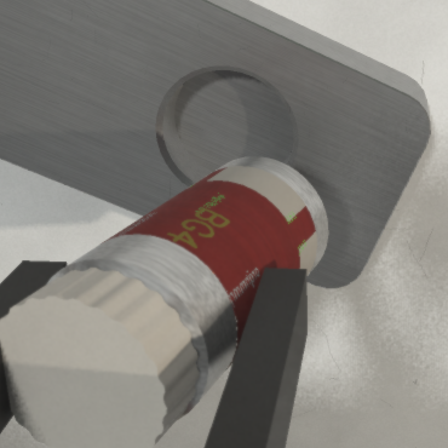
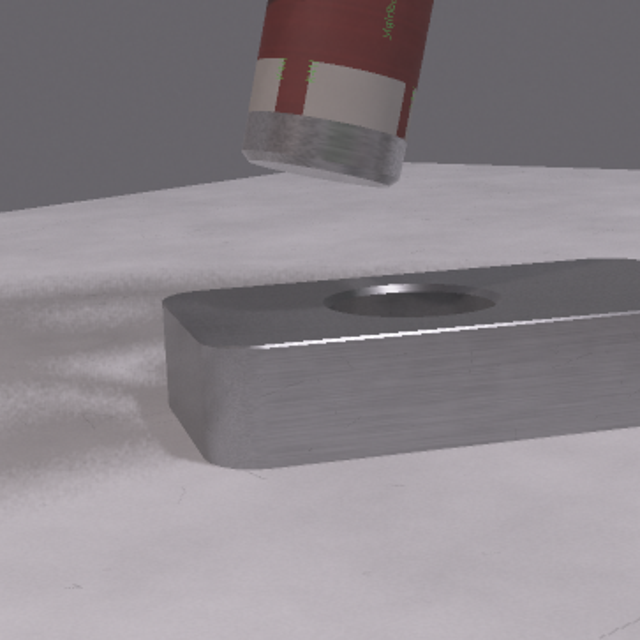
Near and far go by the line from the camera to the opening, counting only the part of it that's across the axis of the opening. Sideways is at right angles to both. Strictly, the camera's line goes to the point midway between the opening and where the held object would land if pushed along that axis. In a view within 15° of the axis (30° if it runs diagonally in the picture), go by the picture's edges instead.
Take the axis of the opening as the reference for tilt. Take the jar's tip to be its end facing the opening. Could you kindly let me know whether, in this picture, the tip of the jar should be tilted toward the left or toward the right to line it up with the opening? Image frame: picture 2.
The tip should be tilted toward the right.

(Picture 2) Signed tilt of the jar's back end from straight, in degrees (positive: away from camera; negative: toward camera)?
+9°

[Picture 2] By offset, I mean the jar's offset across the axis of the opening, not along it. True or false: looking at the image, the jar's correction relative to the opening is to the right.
True

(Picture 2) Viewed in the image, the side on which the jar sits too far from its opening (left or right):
Left

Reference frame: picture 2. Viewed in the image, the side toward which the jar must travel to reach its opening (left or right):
Right
